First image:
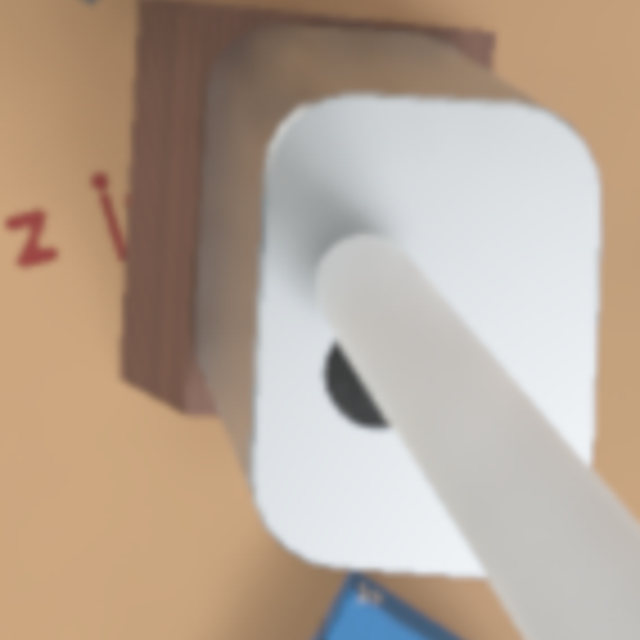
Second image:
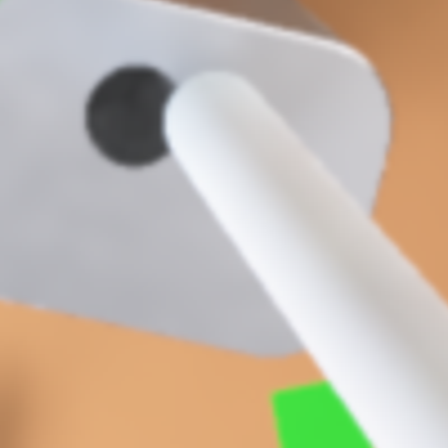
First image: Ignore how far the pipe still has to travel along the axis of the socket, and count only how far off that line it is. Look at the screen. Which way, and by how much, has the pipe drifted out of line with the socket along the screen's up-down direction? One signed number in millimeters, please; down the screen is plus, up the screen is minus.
-9.8 mm
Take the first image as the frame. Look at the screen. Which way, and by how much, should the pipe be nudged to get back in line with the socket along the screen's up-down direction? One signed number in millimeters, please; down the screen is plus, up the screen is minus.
+9.8 mm
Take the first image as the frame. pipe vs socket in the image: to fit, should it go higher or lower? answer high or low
low
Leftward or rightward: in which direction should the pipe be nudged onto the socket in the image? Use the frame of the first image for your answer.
Rightward
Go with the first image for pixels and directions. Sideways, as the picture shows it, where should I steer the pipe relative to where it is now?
Further right
